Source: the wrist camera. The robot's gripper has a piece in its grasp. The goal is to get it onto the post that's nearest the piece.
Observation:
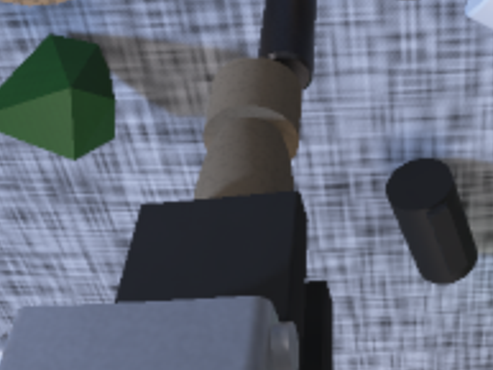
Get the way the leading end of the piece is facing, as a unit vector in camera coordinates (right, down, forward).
[0.01, -0.62, 0.79]
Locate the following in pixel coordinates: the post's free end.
[284, 76]
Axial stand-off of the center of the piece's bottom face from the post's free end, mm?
2 mm
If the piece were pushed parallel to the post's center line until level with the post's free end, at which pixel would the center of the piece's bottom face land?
[258, 81]
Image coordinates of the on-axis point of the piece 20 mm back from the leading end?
[246, 182]
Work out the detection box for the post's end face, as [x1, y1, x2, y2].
[259, 57, 309, 95]
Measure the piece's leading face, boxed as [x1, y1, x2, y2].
[212, 55, 302, 123]
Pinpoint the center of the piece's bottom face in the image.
[256, 90]
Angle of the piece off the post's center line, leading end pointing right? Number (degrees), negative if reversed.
0.0
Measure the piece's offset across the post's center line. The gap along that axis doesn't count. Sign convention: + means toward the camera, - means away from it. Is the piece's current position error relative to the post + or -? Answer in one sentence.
The error is -.
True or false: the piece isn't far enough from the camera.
False
